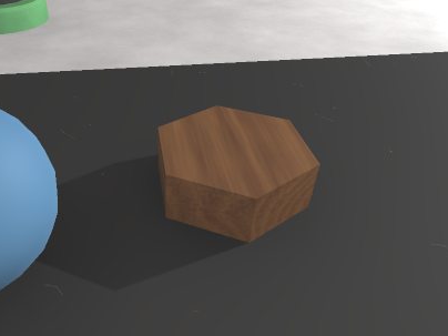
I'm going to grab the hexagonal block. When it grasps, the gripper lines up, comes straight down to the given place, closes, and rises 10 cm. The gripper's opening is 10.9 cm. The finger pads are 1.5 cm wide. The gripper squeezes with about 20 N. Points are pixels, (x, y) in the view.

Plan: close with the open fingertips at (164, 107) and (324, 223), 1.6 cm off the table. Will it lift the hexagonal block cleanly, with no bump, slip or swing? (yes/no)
yes
